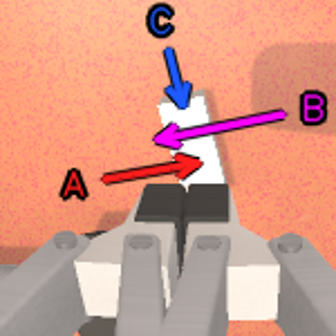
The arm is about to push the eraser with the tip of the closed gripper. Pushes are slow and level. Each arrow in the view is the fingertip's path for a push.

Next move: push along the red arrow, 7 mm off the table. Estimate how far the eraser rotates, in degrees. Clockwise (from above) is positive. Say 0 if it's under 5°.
-35
